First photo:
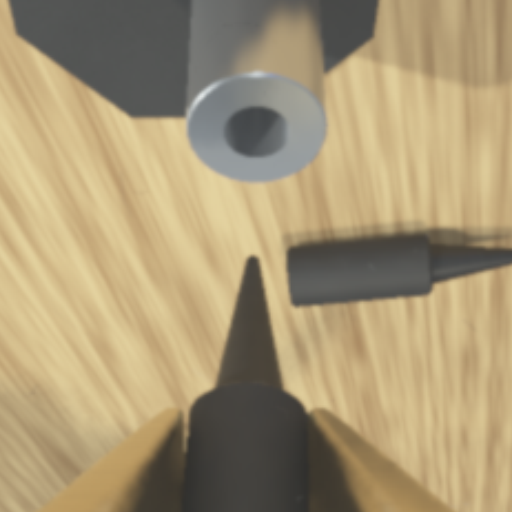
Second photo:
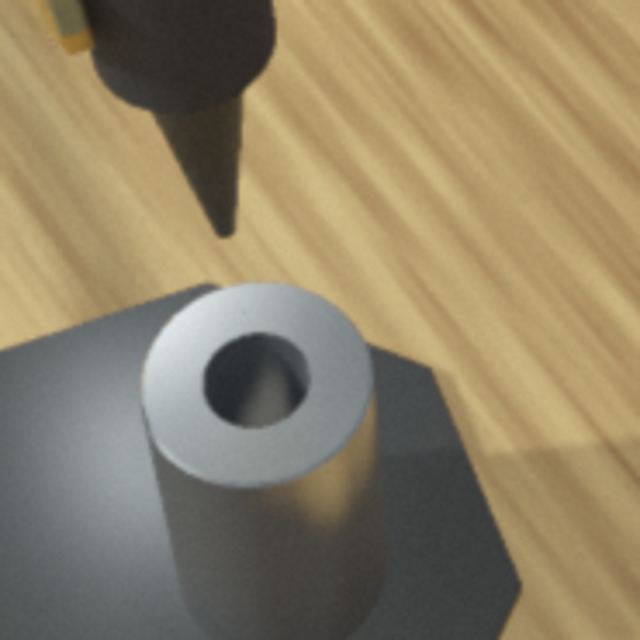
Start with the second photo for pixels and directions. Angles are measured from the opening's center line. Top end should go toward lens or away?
toward
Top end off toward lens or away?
away
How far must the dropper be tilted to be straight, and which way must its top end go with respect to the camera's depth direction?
2 degrees, top end toward the camera
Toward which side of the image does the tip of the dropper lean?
Right
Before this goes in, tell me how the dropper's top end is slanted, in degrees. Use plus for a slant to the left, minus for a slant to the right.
+2°
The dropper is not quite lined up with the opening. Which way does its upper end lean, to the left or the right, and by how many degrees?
To the left, 2°
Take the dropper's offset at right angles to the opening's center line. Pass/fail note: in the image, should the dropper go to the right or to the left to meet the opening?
To the right
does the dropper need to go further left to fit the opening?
no
